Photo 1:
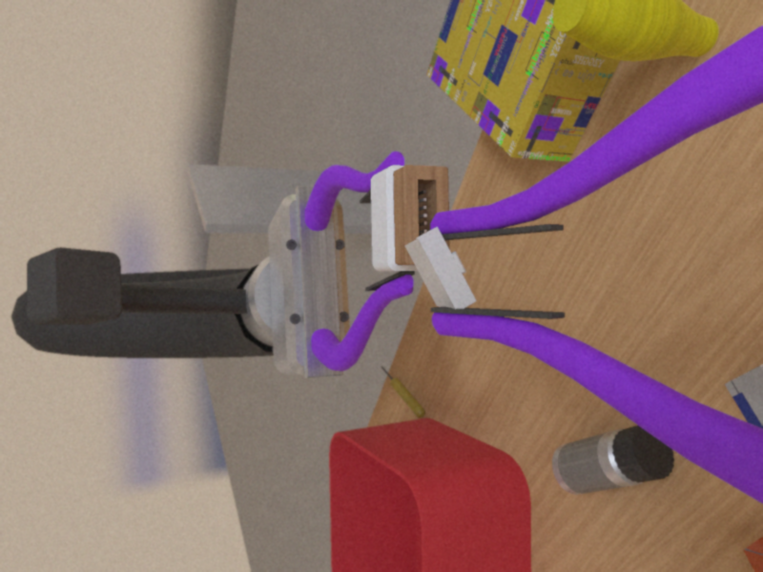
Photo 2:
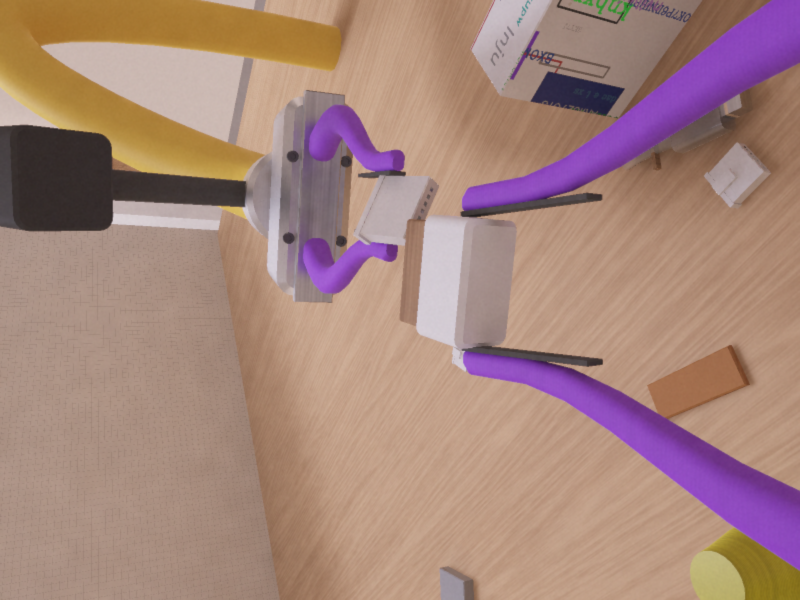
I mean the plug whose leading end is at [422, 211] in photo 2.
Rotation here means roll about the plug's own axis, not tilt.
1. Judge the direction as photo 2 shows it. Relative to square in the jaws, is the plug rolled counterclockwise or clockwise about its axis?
Clockwise

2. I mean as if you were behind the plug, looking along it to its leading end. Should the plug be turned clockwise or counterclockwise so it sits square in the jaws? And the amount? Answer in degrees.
Clockwise, 27 degrees
